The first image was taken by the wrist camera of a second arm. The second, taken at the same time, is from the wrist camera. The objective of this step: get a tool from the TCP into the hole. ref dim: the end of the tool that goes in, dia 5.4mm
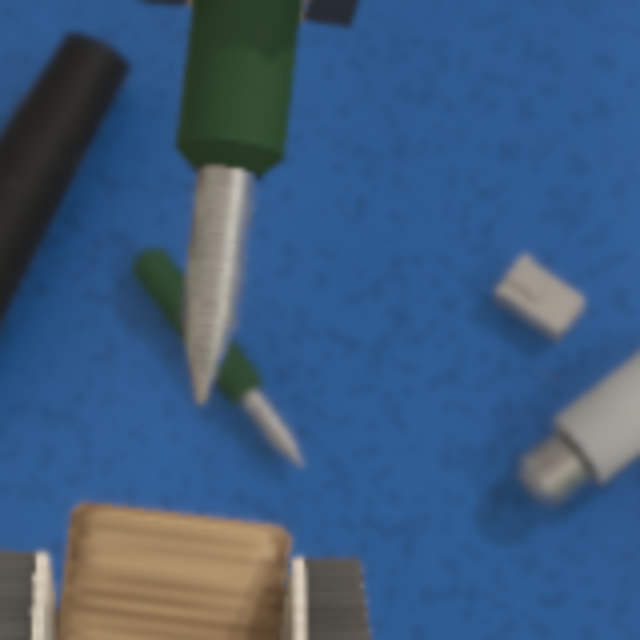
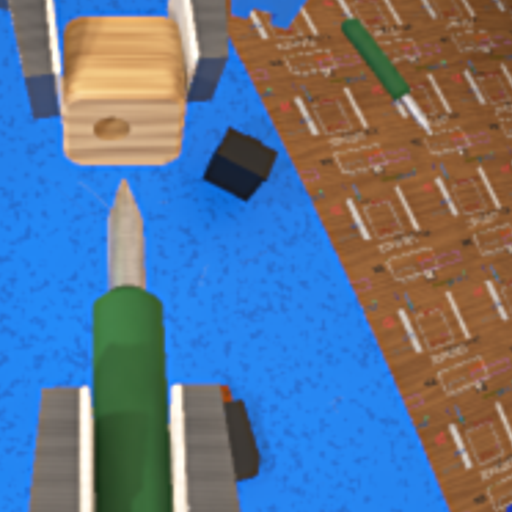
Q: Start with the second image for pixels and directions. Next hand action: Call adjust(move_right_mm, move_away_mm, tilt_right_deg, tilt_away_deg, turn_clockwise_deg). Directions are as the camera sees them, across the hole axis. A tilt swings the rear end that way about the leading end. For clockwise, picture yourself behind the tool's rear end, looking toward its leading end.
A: adjust(-1.7, 0.1, 0, 4, 0)
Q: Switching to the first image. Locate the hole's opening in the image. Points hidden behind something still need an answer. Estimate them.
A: (205, 519)
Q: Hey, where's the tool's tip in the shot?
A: (200, 403)
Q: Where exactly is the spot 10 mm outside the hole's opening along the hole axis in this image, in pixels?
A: (218, 410)
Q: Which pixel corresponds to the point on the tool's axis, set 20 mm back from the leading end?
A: (225, 189)
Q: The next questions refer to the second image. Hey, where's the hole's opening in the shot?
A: (111, 129)
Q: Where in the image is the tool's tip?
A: (123, 180)
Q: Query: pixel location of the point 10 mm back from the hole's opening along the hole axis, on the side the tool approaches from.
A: (112, 179)
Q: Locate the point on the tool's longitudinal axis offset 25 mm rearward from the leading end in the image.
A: (127, 317)
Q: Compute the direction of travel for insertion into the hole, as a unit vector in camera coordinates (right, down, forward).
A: [-0.03, -0.93, 0.35]
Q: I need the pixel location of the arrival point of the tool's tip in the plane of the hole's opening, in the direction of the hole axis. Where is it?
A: (122, 128)
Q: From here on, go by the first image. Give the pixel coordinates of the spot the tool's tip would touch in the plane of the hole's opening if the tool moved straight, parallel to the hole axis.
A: (186, 517)
